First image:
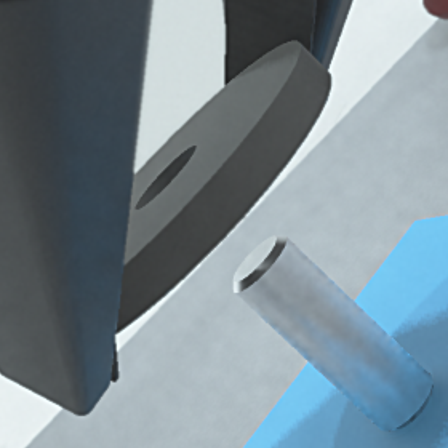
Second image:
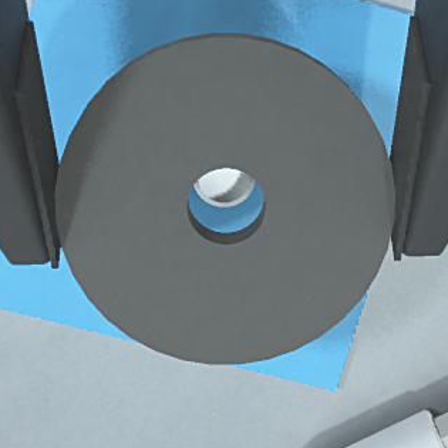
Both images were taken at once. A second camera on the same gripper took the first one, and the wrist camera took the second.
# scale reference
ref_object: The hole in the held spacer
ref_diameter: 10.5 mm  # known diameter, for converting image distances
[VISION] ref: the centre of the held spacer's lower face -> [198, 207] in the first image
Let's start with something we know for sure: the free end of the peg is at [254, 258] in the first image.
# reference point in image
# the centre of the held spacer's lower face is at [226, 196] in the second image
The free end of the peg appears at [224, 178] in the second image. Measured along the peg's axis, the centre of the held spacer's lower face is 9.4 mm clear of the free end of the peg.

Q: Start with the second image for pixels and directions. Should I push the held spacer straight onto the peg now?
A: Yes. It's lined up and straight, so push it straight on.
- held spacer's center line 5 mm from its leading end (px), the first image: [168, 179]
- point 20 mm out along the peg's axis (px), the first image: [135, 146]
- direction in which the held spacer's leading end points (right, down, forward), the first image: [0.71, 0.68, 0.16]
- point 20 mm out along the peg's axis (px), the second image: [224, 217]
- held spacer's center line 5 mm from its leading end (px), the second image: [226, 206]
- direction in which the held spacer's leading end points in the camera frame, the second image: [-0.05, -0.23, 0.97]
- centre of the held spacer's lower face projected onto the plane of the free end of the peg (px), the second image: [225, 178]
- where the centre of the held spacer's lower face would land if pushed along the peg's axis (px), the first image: [253, 260]
